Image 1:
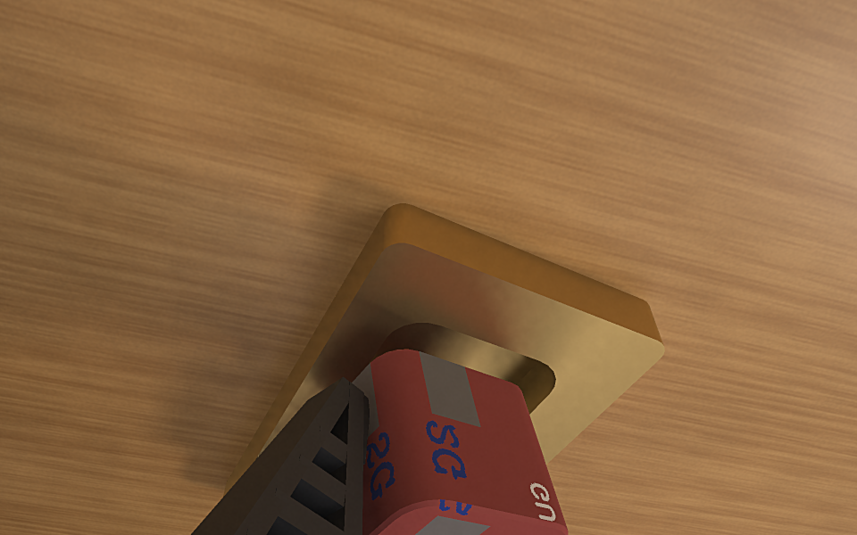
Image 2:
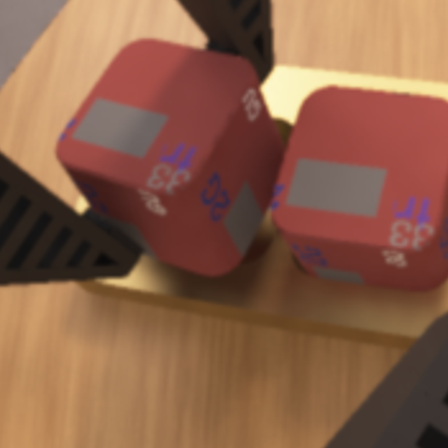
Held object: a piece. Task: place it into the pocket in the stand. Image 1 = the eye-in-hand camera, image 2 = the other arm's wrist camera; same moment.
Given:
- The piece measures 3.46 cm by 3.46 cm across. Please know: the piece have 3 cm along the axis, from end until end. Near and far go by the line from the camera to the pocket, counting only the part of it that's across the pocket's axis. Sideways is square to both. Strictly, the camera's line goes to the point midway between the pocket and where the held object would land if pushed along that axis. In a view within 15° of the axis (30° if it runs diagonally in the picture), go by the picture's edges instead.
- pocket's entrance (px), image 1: [445, 398]
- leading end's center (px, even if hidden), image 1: [413, 417]
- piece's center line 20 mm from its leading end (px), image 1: [431, 511]
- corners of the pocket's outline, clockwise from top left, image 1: [403, 312], [570, 372], [478, 467], [327, 423]
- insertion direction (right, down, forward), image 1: [-0.01, -0.65, 0.76]
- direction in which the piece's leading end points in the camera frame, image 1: [-0.17, -0.67, 0.72]
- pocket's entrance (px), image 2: [212, 181]
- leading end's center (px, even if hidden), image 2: [199, 197]
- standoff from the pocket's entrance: 6 mm
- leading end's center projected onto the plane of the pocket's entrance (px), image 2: [209, 209]
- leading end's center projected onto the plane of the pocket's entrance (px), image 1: [413, 392]

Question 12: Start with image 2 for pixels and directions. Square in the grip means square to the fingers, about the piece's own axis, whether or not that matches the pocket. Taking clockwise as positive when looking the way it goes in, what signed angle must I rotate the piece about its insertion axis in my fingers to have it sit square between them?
15°

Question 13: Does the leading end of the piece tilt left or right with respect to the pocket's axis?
left

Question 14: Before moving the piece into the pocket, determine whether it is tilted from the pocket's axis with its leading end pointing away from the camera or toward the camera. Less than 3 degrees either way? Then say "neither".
toward

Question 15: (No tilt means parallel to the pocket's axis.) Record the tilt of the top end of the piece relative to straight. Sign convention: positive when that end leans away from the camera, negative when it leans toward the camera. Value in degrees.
7°

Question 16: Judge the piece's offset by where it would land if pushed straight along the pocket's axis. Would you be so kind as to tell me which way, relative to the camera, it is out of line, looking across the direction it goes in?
Toward the camera

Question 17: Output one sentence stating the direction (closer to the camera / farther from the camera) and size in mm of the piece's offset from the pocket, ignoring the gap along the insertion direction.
The piece is 5 mm closer to the camera.

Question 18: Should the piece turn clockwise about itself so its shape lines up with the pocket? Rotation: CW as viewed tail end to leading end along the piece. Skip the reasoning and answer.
no

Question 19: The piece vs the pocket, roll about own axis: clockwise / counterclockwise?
clockwise
